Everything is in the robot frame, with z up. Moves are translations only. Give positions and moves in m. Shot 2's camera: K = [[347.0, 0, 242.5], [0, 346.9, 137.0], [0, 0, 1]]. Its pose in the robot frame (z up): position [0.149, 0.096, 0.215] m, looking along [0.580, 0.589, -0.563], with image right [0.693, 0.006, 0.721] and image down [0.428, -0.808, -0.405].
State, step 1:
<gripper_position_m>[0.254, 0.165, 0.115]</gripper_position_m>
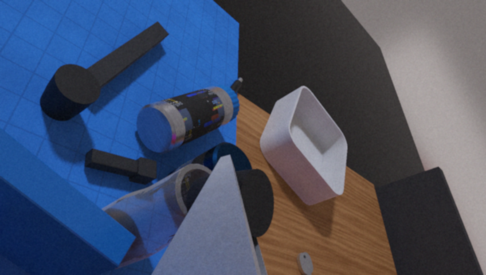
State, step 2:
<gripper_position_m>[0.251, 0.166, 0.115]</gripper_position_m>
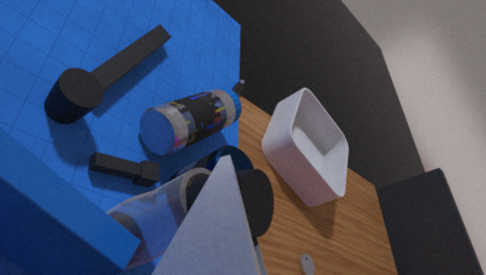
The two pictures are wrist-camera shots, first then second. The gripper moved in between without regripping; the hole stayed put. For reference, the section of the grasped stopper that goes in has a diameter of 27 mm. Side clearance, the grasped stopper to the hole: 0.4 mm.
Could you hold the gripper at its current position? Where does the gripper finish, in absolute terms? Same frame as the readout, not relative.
[0.251, 0.166, 0.115]

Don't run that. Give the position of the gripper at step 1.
[0.254, 0.165, 0.115]
